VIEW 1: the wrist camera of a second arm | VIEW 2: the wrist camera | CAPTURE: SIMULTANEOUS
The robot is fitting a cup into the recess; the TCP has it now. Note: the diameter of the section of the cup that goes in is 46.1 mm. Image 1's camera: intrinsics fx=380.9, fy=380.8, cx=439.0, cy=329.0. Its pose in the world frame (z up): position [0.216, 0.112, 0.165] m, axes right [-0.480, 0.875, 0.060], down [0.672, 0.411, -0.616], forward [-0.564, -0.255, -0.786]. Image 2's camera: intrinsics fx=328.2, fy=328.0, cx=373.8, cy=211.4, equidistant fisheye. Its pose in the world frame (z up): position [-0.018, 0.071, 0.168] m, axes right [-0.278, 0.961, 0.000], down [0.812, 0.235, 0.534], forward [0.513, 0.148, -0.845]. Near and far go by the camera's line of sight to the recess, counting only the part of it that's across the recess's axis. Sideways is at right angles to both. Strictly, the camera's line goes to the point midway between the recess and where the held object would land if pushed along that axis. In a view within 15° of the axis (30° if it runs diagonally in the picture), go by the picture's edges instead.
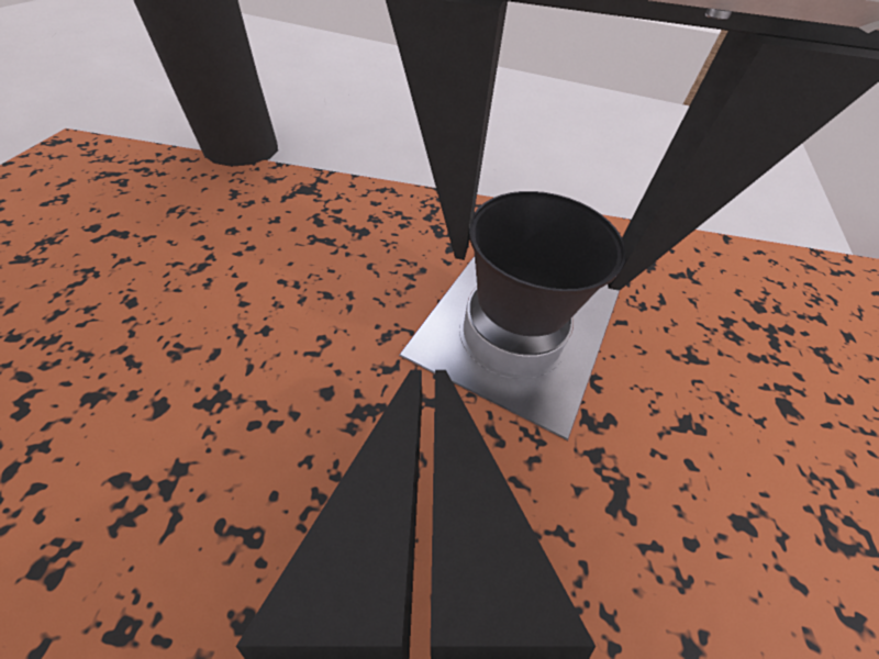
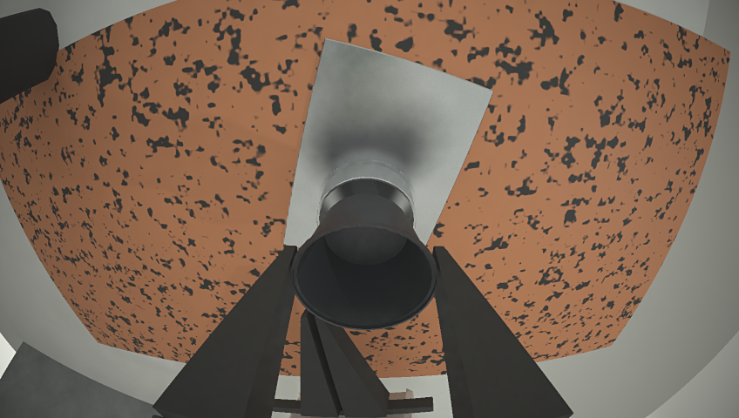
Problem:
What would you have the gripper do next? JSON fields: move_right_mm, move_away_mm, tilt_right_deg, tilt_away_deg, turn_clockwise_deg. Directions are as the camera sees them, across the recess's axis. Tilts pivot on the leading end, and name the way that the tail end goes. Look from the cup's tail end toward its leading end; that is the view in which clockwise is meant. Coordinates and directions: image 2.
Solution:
{"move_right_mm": 0.0, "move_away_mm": 0.0, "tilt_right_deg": 0, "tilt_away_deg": 0, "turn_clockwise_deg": 0}
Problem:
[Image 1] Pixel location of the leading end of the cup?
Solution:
[524, 299]
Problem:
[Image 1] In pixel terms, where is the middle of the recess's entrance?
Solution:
[520, 311]
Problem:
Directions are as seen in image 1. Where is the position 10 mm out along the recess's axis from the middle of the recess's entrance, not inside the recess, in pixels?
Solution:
[524, 298]
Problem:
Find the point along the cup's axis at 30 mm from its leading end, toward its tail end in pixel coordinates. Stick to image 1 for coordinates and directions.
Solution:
[540, 252]
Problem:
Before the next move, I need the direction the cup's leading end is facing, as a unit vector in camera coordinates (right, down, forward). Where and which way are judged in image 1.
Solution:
[-0.06, 0.62, 0.79]
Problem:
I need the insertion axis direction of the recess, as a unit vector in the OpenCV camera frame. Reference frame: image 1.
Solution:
[-0.06, 0.62, 0.79]
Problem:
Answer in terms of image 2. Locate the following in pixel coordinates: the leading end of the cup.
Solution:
[365, 232]
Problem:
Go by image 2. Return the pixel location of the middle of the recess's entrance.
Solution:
[366, 222]
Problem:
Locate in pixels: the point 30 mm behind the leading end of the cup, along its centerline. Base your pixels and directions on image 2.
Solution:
[364, 271]
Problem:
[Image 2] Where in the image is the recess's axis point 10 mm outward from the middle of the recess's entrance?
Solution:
[365, 233]
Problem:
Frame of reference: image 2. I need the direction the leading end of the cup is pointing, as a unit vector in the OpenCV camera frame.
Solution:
[0.00, -0.53, 0.85]
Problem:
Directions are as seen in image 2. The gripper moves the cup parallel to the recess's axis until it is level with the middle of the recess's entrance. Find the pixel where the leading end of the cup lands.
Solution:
[366, 222]
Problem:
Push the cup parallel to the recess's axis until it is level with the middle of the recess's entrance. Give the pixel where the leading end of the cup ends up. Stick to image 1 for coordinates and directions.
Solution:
[520, 311]
